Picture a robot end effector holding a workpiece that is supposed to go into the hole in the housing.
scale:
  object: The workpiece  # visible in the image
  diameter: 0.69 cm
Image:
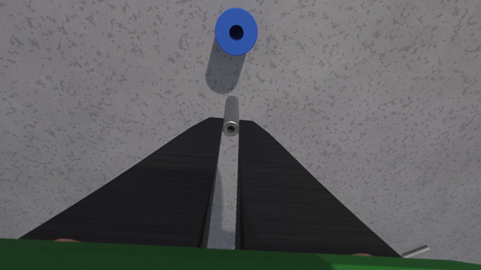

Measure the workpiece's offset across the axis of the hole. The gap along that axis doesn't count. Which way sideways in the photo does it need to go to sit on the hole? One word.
right

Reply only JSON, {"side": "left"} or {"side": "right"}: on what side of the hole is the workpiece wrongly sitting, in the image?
{"side": "left"}

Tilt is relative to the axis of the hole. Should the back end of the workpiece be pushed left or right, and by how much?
Right, 2°

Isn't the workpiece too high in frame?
No
